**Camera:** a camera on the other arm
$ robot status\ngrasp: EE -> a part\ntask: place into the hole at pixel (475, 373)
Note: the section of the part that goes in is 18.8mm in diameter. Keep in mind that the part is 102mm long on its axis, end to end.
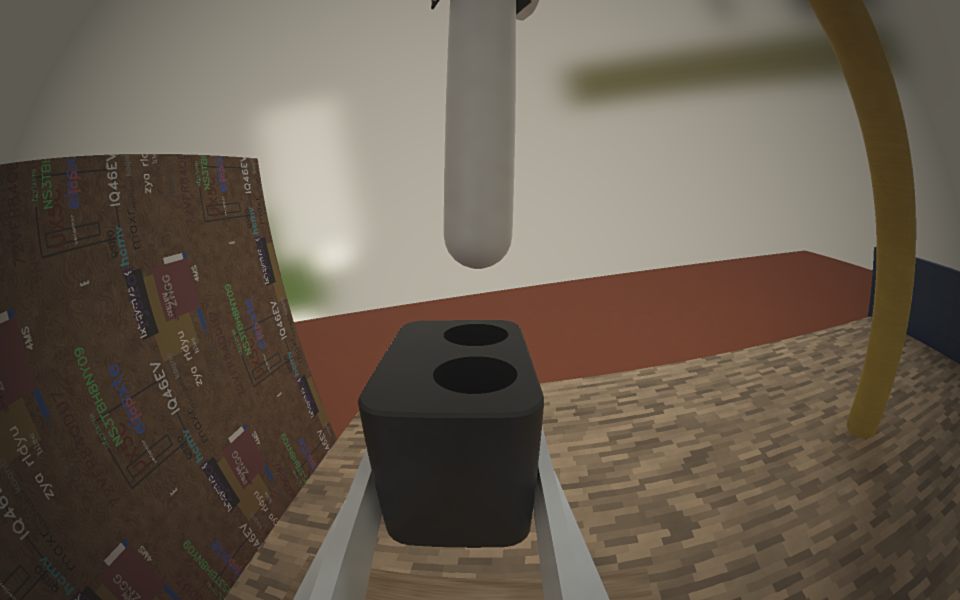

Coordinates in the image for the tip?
(477, 267)
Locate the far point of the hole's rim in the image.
(475, 356)
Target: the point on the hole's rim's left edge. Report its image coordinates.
(433, 373)
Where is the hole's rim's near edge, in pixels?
(475, 394)
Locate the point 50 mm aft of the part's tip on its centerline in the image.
(481, 89)
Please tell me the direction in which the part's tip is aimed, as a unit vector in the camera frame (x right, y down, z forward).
[-0.02, 0.95, 0.30]
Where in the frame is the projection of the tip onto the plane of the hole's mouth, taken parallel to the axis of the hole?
(478, 352)
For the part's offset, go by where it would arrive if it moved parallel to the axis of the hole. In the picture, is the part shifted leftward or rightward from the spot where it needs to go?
It's shifted rightward.
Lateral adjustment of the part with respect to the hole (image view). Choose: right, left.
Left
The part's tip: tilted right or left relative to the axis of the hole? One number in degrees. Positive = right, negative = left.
-1.6
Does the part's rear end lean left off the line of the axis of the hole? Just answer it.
no
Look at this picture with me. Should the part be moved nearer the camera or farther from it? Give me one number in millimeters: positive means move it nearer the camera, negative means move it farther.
+14.1 mm
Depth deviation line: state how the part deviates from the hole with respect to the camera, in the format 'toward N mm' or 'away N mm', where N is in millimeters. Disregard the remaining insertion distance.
away 14.1 mm
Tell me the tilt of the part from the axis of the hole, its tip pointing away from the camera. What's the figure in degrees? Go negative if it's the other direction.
+1.3
